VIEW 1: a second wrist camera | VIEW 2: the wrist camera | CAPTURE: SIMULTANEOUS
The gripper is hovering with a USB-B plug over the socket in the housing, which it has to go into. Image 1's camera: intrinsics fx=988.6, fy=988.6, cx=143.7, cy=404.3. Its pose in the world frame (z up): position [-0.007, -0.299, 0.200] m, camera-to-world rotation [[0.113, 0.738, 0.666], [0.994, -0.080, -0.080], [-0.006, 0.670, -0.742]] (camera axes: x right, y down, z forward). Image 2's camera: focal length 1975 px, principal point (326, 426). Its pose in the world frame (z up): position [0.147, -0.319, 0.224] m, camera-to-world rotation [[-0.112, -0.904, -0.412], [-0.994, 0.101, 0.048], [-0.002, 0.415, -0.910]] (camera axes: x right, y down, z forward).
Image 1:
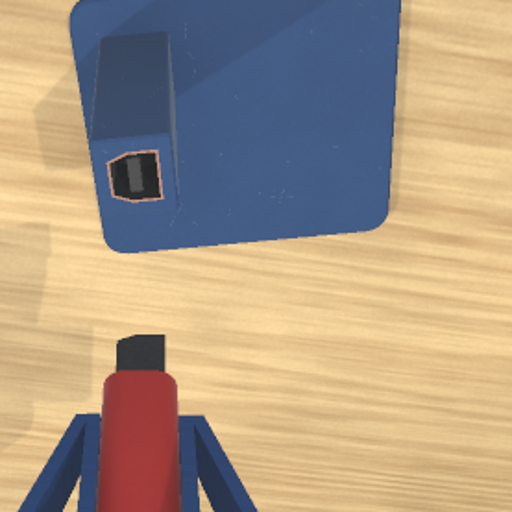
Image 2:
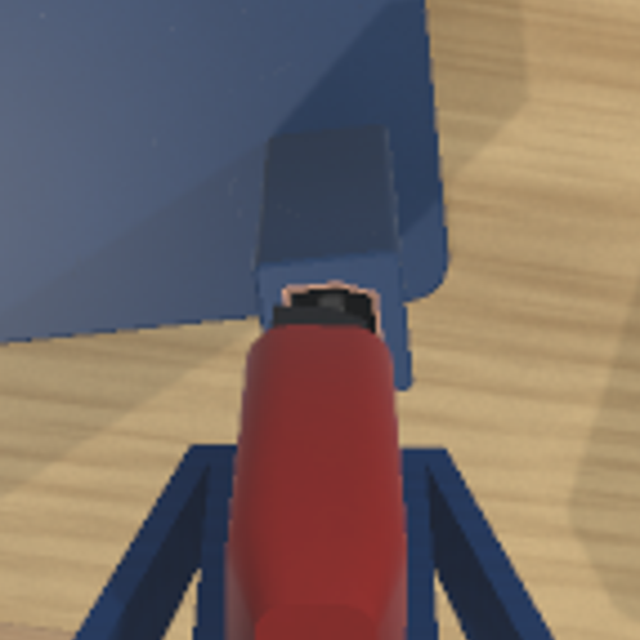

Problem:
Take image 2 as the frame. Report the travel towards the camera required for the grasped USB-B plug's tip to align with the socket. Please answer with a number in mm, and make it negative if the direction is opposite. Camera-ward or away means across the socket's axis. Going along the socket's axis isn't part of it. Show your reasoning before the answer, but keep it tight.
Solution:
Image 2: leading end at (319, 352), socket at (334, 329)
Image 1: leading end at (140, 353), socket at (134, 177)
Let g be the gap along the axis, d the offset away from image 2's camera, and s the offset to the right in image 2
s ≈ -1.3 mm
In image 2 it looks 1.8 mm out along the axis: 0.37 g + 0.93 d + 0.01 s = 1.8
In image 1 it looks 26.6 mm out along the axis: 0.49 g - 0.87 d + 0.02 s = 26.6
Solving: g = 33.9 mm, d = -11.5 mm
Answer: -11.5
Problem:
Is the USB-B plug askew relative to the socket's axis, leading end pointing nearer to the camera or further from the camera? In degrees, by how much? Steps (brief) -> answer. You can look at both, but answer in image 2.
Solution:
If it were straight, the USB-B plug would be seen about 22° from end-on
It's seen about 22° from end-on
Its tail end leans 22 - 22 = 0°
Answer: 0°
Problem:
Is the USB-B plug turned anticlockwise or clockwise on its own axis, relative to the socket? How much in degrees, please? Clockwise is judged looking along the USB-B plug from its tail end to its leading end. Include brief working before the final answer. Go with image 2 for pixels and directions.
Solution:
Across its leading end, its midline runs from (272, 351) to (366, 352)
Matched to the socket, that would run from (273, 357) to (365, 347)
So it's rolled about 7° clockwise
Answer: clockwise, 7°
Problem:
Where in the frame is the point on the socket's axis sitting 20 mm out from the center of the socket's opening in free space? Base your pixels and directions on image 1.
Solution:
(133, 240)
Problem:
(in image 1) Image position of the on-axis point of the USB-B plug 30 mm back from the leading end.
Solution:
(138, 496)
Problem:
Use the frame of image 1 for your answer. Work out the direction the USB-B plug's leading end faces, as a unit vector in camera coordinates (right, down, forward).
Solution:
[0.01, -0.67, 0.74]
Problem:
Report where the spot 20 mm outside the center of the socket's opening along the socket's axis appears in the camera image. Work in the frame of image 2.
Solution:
(334, 414)
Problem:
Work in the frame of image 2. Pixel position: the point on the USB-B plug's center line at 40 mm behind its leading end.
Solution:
(316, 605)
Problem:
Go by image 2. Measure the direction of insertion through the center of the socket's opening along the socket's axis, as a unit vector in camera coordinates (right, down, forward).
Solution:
[0.00, -0.41, 0.91]
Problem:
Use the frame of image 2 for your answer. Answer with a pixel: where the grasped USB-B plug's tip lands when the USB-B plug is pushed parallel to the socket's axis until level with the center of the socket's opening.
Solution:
(321, 215)
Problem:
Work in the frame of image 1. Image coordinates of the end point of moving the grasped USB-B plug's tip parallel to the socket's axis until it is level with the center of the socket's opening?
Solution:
(142, 234)
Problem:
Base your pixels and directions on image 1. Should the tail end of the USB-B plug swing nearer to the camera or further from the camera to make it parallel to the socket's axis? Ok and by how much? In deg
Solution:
0°
